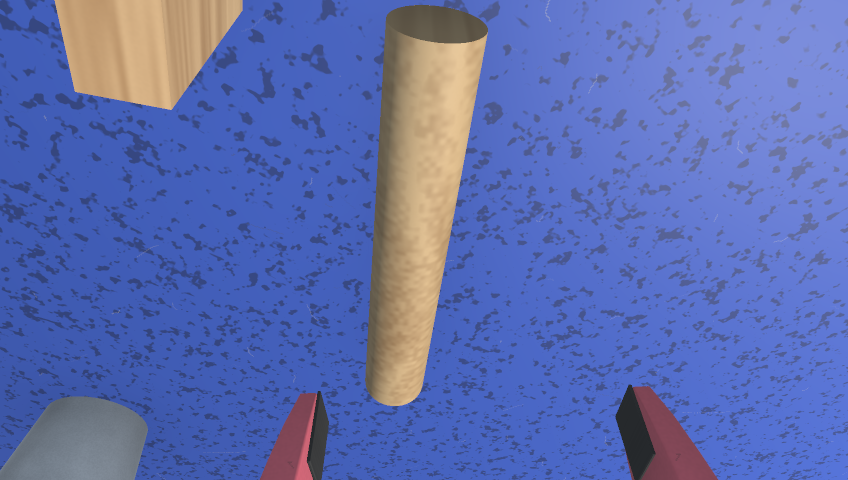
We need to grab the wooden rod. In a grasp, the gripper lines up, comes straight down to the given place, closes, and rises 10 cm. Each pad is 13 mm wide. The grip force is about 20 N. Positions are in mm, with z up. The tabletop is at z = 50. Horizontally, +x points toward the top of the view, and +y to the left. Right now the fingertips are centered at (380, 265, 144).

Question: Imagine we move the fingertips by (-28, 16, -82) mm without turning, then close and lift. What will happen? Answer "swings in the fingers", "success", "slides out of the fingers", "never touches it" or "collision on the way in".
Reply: success
